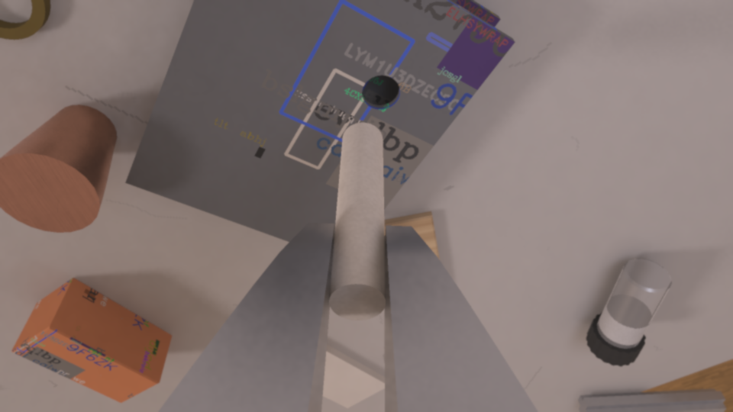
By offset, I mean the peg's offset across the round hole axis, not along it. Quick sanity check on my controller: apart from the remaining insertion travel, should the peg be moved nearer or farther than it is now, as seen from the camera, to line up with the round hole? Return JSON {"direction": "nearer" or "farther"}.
{"direction": "farther"}
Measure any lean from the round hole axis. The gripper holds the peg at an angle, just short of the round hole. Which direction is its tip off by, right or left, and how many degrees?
Right, 4 degrees
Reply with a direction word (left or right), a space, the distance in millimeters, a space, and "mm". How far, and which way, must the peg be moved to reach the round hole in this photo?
right 6 mm
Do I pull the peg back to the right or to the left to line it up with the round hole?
right
